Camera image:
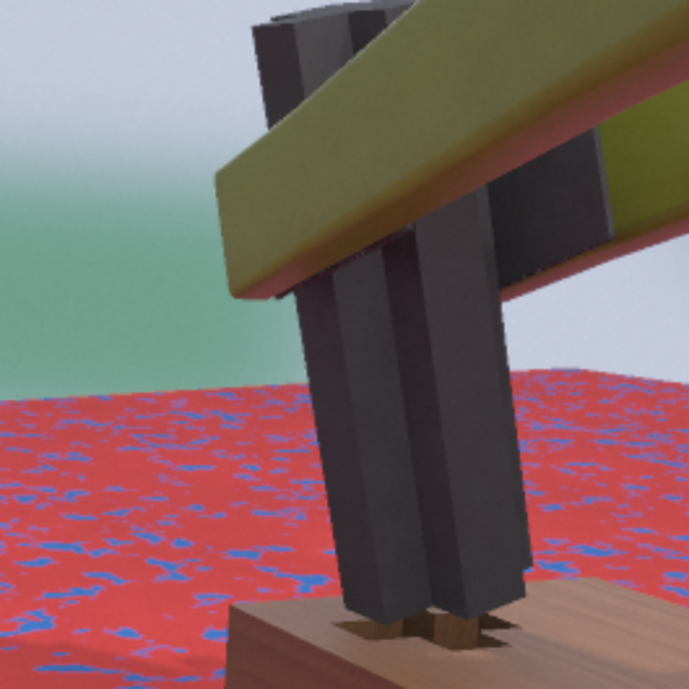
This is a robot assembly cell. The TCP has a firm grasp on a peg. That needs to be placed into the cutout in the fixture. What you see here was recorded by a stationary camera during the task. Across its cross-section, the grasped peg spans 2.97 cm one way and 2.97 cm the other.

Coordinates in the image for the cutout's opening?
(426, 625)
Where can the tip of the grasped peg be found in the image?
(439, 587)
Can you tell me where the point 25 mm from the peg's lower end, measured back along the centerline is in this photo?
(418, 440)
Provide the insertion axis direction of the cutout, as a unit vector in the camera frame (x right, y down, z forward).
[-0.06, 0.98, 0.20]
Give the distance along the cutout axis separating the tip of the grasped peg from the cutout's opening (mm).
6 mm
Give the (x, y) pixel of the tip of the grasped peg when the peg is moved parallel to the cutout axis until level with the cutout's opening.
(436, 625)
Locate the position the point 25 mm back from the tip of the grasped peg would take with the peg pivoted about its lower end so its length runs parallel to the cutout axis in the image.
(452, 433)
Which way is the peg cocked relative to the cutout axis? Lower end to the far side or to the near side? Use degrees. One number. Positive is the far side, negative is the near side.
9
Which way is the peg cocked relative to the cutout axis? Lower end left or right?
Right
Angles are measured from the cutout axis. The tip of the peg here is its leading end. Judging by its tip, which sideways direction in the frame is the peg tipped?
Right
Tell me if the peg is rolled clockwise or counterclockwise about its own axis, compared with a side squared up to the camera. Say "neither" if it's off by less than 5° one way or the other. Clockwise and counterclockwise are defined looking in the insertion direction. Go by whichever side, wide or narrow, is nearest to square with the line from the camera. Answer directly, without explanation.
Counterclockwise
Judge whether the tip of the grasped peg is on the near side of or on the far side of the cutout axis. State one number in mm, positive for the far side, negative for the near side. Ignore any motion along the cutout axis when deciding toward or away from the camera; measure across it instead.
0
